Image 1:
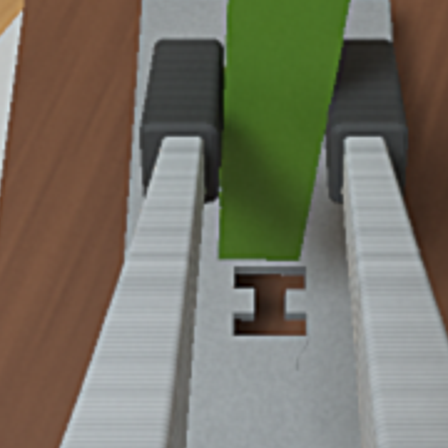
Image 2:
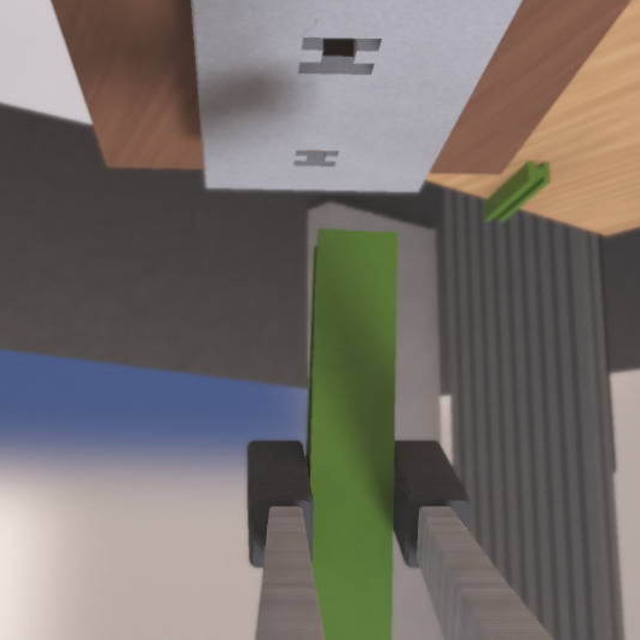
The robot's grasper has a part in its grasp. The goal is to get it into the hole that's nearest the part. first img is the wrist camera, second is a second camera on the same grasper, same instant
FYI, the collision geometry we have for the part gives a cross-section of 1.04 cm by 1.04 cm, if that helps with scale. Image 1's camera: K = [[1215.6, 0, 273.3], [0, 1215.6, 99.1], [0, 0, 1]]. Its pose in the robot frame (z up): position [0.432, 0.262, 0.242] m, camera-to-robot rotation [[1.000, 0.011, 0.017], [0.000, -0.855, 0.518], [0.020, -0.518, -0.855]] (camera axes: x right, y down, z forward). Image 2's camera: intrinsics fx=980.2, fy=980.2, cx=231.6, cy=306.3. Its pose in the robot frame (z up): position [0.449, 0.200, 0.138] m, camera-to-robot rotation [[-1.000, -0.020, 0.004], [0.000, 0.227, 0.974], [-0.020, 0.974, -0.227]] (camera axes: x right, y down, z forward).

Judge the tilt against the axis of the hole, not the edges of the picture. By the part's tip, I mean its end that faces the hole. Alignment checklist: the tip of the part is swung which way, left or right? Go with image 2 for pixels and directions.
right
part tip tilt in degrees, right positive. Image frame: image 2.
2
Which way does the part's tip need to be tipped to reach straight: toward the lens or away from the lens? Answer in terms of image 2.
Toward the lens, by 2°.
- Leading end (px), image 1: (259, 223)
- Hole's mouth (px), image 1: (269, 300)
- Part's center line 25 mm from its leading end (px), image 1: (269, 132)
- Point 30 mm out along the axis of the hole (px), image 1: (273, 213)
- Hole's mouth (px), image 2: (338, 56)
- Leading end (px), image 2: (353, 242)
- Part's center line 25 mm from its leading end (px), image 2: (348, 423)
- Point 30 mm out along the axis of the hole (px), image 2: (339, 255)
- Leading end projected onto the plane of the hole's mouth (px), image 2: (352, 55)
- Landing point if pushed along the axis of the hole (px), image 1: (257, 304)
